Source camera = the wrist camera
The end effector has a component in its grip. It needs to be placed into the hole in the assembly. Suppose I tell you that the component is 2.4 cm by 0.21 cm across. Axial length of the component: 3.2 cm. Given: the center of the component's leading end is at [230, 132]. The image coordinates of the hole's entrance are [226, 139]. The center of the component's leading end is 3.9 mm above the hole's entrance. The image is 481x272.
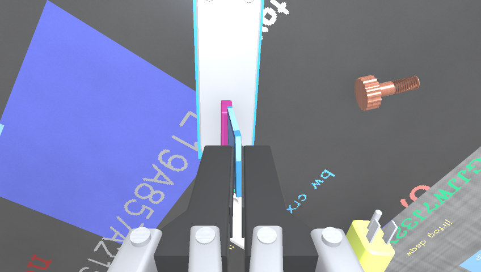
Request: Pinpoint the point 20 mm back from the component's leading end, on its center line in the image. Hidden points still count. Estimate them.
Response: [235, 152]
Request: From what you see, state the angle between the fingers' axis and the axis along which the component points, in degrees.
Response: 12
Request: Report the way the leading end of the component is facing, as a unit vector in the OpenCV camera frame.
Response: [-0.12, -0.40, 0.91]
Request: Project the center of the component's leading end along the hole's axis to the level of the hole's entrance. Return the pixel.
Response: [229, 128]
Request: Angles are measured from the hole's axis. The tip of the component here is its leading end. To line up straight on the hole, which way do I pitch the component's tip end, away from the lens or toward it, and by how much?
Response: Toward the lens, 5°
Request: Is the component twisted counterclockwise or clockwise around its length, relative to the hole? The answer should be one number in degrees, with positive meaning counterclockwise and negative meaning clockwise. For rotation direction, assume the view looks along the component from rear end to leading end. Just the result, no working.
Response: 2
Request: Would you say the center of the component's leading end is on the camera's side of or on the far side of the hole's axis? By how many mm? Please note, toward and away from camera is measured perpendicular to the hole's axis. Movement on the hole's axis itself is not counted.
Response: 5.7 mm to the camera's side
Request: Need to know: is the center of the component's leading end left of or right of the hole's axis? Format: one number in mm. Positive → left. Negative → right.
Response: -1.8
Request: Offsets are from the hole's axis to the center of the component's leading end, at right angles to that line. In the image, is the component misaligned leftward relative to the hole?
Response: No
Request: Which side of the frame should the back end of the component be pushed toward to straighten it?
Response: Left
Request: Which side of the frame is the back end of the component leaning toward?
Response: Right
